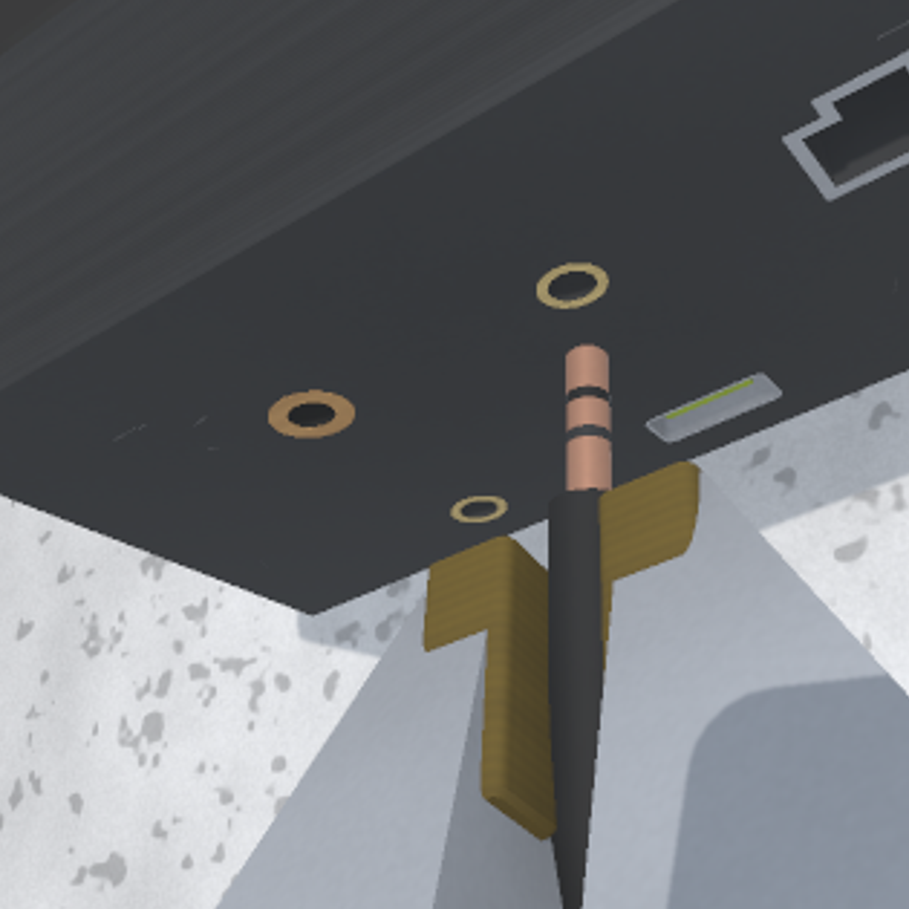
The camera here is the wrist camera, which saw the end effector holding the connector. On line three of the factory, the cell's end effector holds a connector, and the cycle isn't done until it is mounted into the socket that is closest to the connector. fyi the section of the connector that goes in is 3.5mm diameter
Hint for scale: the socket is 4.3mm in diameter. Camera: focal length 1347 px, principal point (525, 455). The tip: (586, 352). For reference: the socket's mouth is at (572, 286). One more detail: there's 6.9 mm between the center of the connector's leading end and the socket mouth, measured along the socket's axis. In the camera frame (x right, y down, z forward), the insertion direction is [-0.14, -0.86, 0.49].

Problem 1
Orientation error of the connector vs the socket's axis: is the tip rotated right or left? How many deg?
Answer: 8° right

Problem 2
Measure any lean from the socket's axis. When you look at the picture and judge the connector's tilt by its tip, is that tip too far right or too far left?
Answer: The tip is too far right.

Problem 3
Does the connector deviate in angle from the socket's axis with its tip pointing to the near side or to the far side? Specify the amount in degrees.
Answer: 1° to the near side
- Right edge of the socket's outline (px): (596, 281)
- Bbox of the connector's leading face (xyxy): [572, 344, 601, 359]
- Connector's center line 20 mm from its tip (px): (591, 578)
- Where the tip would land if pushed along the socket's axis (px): (573, 285)
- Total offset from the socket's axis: 0.2 mm
